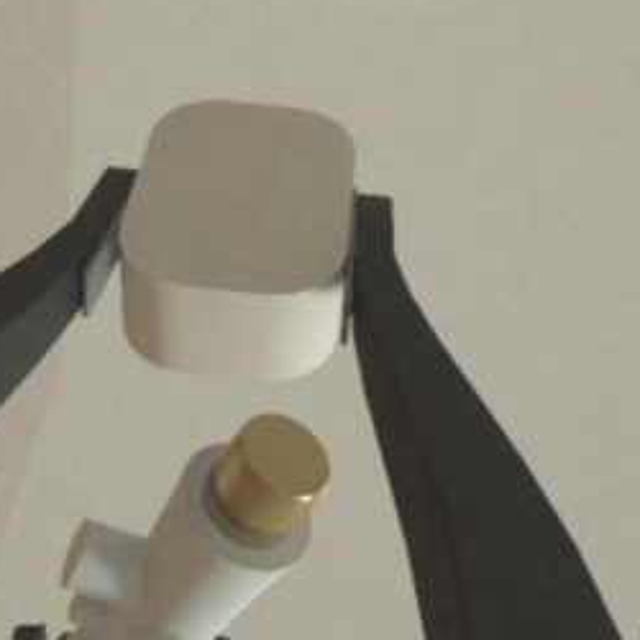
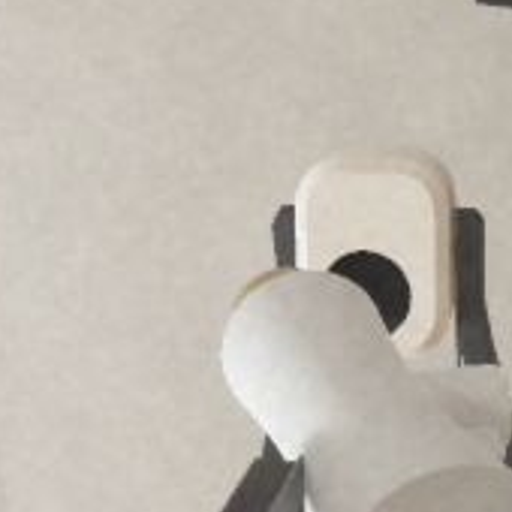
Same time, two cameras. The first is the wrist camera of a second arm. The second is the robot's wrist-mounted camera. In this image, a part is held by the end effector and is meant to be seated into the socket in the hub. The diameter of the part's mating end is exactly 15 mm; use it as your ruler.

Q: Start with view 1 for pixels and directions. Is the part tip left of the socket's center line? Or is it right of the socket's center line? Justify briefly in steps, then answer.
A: Leading end at x=286, y=454, socket at x=242, y=317
Gap along the axis ≈ 32.4 mm
Pushed straight in, it lands at x=301, y=294
Its miss has a component of 57.5 px right
Scale that way ≈ 8.11 px/mm
Offset = 57.5 / 8.11 = 7.1 mm
Answer: right

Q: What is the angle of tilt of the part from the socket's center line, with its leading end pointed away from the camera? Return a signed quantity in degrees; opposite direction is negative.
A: 5

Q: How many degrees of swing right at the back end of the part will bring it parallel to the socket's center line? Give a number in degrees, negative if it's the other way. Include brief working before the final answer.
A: Leading end at x=286, y=454
30 mm back along its center line: x=196, y=569
If it were straight, that would be at x=276, y=569
The difference has a component of 79.0 px left
At about 6.32 px/mm, that's 79.0 / 6.32 = 12.5 mm
Its back end leans asin(12.5 / 30) = 25° that way, so its leading end points right
Answer: 25

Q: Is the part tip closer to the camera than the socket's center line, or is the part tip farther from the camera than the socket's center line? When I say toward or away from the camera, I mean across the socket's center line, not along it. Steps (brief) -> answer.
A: View 1: leading end at x=286, y=454, socket at x=242, y=317
View 2: leading end at x=283, y=316, socket at x=365, y=296
Let g be the gap along the axis, d the offset away from view 1's camera, and s the offset to the right in view 1
s ≈ 7.1 mm
In view 1 it looks 19.2 mm out along the axis: 0.68 g - 0.73 d + 0.03 s = 19.2
In view 2 it looks 8.4 mm out along the axis: 0.28 g - 0.85 d + 0.45 s = 8.4
Solving: g = 33.0 mm, d = 4.8 mm
Answer: farther

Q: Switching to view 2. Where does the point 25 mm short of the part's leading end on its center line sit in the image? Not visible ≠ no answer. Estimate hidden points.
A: x=329, y=386

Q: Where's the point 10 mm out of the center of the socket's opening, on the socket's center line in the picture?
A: x=356, y=311

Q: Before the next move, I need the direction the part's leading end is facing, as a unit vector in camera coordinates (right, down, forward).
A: [-0.37, -0.41, 0.83]

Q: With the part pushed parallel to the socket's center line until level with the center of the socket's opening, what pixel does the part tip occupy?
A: x=323, y=266

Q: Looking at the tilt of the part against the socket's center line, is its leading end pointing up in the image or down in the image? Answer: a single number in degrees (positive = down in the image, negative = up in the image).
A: -7
